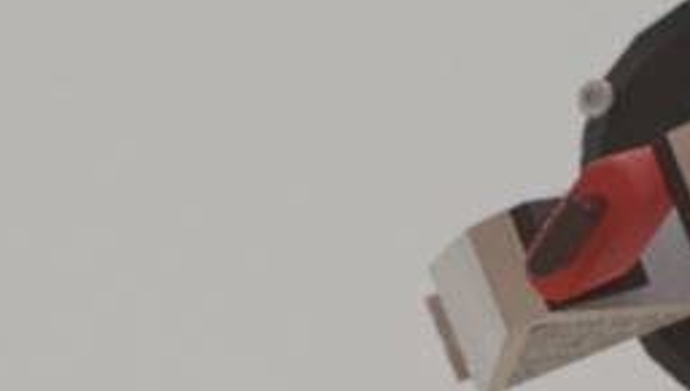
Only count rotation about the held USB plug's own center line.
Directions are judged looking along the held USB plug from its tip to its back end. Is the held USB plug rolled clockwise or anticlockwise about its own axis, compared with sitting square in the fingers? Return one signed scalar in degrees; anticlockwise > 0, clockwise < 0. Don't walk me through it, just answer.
31

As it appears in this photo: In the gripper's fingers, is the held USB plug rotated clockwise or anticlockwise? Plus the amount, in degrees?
Anticlockwise, 31 degrees
